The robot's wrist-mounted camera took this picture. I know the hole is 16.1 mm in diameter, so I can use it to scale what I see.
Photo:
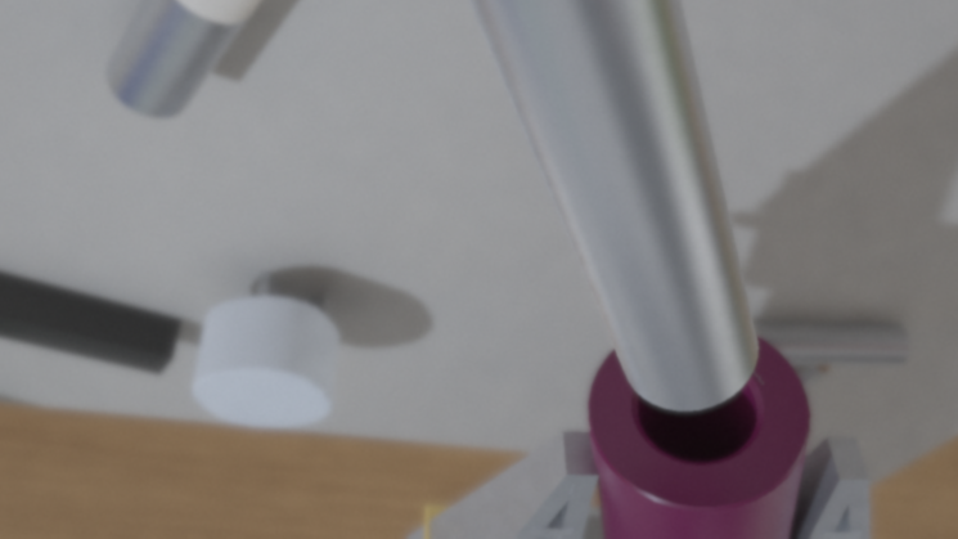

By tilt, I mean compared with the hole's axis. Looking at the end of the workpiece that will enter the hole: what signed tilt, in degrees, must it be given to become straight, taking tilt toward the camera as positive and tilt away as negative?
2°

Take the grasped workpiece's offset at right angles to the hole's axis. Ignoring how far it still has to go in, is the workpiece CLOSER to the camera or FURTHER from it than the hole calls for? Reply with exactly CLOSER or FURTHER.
CLOSER

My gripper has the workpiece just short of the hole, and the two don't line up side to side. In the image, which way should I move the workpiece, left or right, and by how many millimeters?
Right, 1 mm

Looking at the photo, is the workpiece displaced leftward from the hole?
Yes

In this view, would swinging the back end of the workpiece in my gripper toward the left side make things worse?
Yes

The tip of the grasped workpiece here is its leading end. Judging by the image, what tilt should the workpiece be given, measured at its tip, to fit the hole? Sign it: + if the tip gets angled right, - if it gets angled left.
-10°

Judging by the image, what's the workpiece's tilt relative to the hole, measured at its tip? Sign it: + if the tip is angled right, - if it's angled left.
10°
